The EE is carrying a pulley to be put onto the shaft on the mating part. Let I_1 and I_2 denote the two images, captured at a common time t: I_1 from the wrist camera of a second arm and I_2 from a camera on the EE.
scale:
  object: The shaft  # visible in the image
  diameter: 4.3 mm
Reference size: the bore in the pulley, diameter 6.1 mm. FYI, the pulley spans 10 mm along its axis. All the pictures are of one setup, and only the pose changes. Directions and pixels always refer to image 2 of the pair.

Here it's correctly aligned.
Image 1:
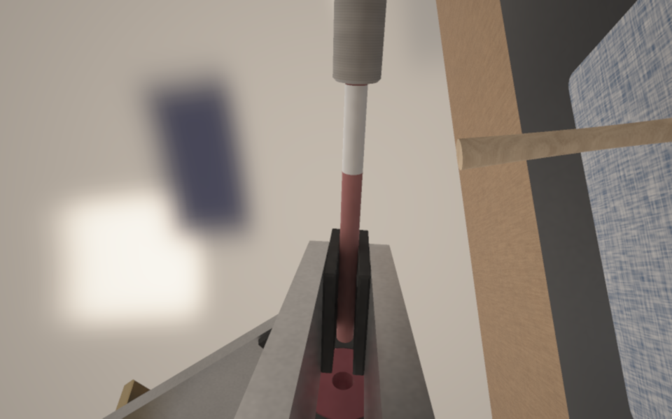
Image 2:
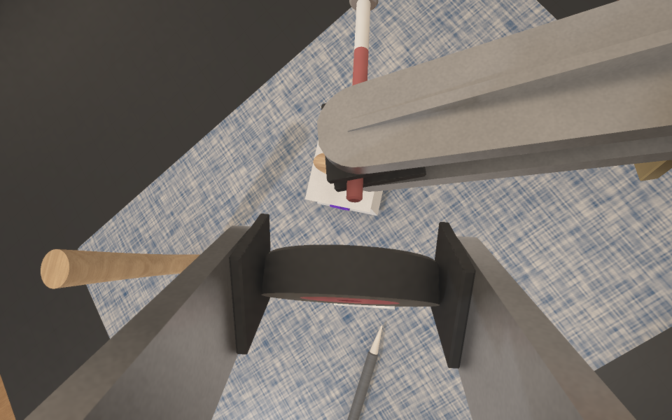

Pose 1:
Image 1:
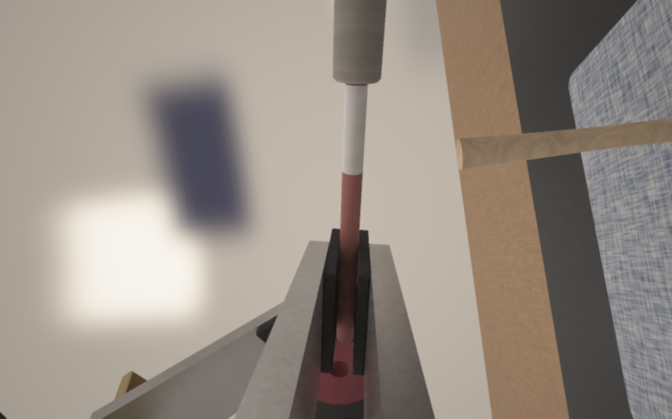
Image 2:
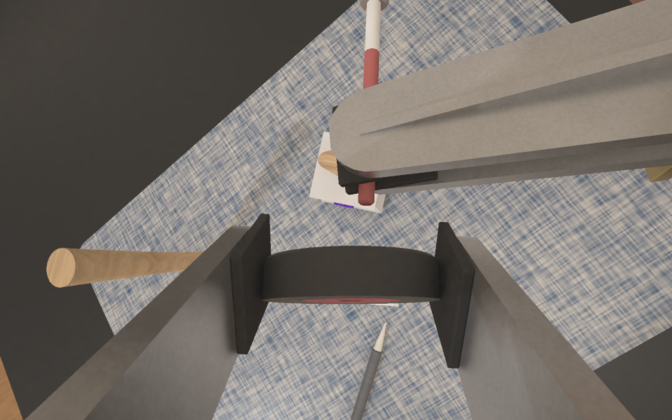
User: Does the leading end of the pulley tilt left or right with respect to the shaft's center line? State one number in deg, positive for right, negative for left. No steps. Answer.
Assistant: -3

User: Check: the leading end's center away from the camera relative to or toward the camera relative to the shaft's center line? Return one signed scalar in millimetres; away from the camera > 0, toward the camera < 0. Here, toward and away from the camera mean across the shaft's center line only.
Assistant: -0.4

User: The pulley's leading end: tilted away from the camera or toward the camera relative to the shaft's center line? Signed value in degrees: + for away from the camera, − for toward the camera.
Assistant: +1
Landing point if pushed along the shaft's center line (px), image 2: x=352, y=203
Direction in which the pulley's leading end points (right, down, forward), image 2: [0.00, -0.96, 0.27]

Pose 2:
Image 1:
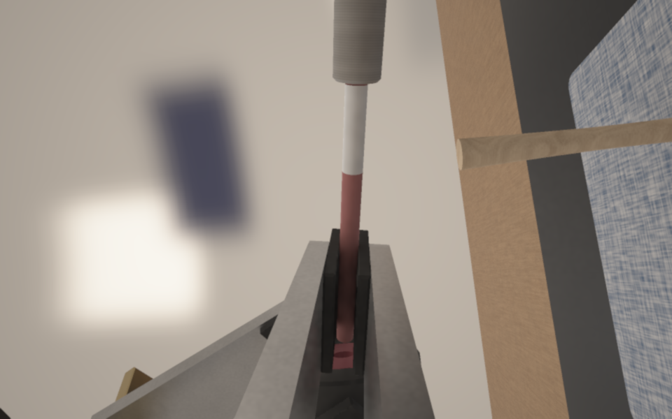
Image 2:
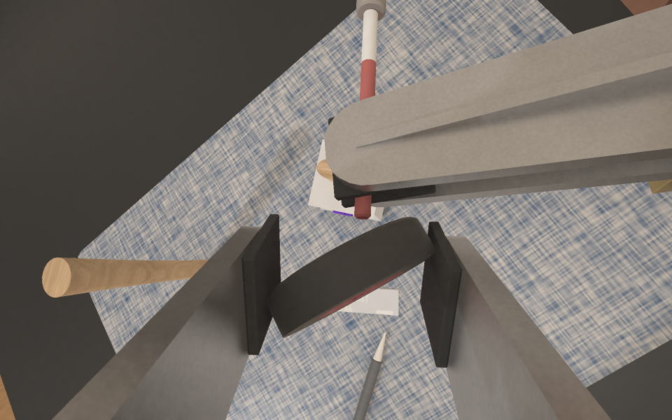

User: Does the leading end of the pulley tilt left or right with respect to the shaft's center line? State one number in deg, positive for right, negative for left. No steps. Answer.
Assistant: -32

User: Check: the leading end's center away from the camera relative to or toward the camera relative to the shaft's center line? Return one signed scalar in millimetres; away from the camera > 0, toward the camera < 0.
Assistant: +1.0
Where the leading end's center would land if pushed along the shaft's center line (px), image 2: x=344, y=218
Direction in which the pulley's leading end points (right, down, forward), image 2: [-0.47, -0.84, 0.25]

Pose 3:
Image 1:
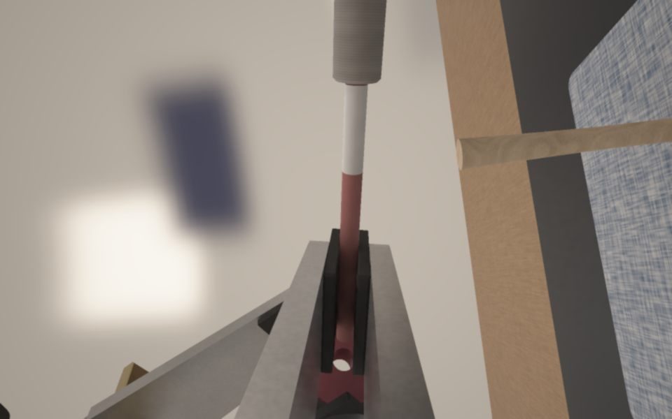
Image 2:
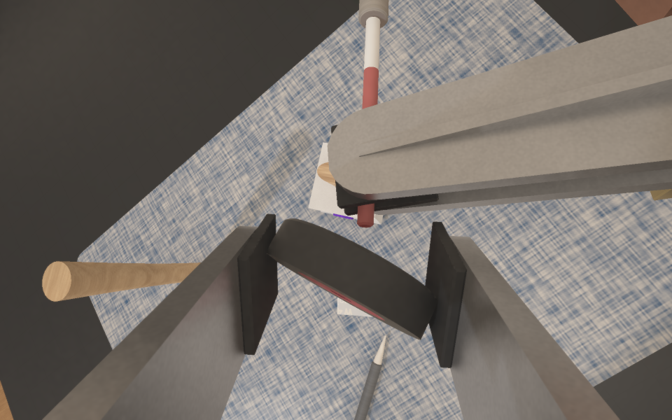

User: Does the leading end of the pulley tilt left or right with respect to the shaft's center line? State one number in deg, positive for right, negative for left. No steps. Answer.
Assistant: +25

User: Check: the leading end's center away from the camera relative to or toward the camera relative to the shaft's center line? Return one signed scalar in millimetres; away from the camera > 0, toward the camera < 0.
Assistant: +0.2
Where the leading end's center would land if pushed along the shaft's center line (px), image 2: x=360, y=226
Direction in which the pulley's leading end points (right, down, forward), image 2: [0.48, -0.85, 0.22]
